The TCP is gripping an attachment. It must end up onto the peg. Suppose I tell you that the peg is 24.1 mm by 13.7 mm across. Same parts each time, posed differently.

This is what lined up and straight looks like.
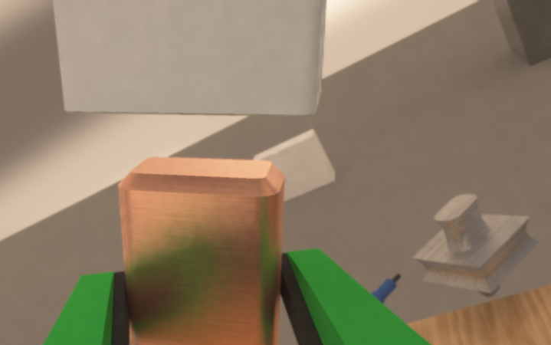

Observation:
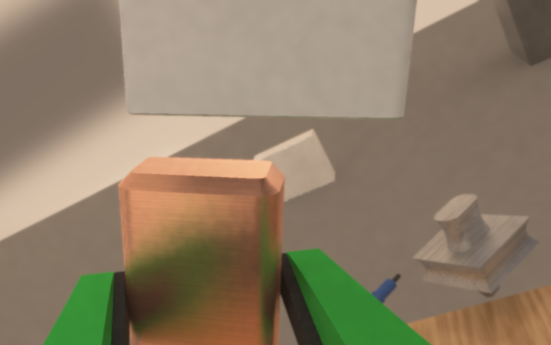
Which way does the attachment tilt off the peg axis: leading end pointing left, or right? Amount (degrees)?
0°
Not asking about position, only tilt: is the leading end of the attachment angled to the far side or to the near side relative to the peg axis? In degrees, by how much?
0°
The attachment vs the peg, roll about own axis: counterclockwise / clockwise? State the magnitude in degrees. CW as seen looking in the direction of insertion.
1° clockwise
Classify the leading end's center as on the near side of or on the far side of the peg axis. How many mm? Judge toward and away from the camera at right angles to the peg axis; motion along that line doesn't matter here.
4.1 mm to the near side
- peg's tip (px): x=202, y=166

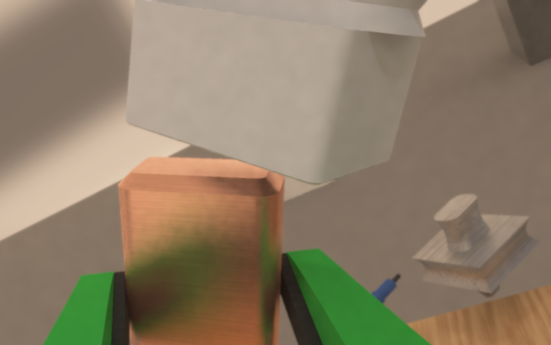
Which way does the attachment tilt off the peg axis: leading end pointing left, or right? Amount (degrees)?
8° left
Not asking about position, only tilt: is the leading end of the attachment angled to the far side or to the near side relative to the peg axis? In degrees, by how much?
1° to the far side
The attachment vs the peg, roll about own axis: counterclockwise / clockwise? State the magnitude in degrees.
26° clockwise
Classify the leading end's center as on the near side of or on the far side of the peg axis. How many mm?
0.1 mm to the near side
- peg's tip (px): x=202, y=166

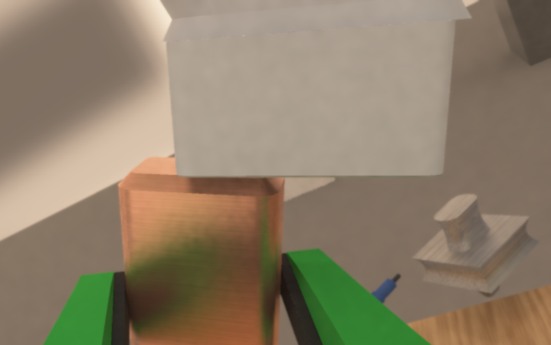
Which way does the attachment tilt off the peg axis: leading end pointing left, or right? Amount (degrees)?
3° right
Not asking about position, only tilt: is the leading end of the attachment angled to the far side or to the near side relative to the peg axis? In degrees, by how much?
2° to the near side
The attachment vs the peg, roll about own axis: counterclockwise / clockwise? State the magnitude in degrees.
1° clockwise
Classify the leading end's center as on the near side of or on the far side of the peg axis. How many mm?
1.9 mm to the near side
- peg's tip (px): x=202, y=166

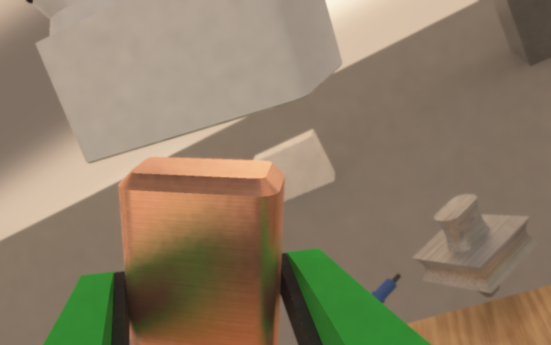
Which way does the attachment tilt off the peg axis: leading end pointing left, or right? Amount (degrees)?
19° right
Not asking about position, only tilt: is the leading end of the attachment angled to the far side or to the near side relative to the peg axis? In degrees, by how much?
4° to the near side
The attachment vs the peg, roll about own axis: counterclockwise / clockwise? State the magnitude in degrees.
11° clockwise
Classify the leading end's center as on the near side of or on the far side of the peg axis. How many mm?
2.0 mm to the near side
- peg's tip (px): x=202, y=166

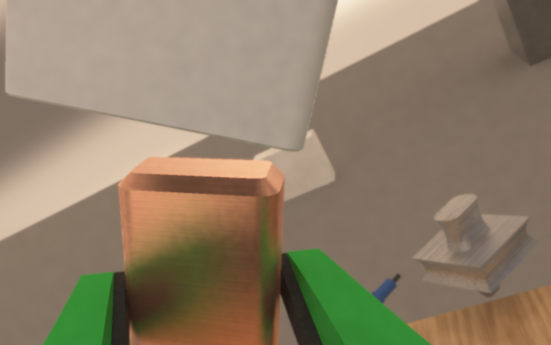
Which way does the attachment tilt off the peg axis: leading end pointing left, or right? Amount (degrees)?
10° left
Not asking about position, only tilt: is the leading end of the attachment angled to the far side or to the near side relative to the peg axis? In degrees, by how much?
1° to the far side
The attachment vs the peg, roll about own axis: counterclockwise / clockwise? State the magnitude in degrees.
0°
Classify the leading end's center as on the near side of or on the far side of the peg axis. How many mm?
12.7 mm to the near side
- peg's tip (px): x=202, y=166

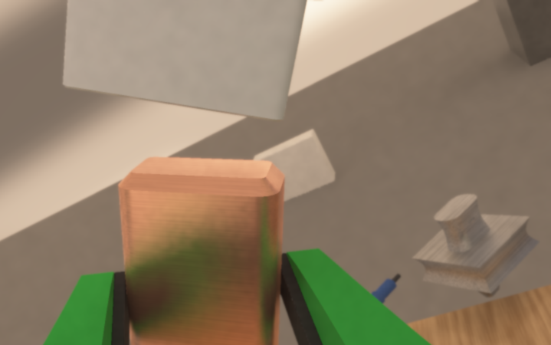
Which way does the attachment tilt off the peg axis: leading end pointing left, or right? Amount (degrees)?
10° left
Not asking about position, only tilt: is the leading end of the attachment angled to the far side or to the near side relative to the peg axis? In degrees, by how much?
1° to the near side
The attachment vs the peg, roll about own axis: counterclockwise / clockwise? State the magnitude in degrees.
7° counterclockwise
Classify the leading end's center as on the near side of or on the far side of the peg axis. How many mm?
11.4 mm to the far side
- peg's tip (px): x=202, y=166

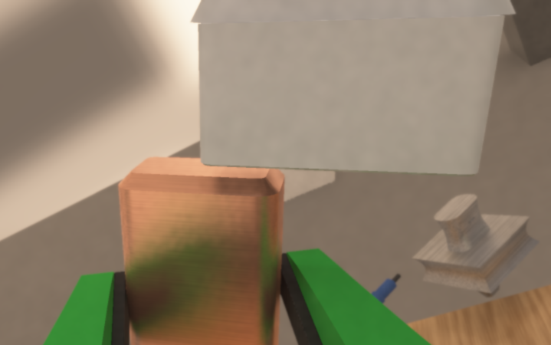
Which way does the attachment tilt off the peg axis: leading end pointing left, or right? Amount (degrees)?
0°
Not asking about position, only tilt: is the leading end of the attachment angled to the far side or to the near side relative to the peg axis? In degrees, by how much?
0°
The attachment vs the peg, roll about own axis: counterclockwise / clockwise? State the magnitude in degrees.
0°
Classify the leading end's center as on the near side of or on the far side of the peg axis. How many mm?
2.5 mm to the near side
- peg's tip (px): x=202, y=166
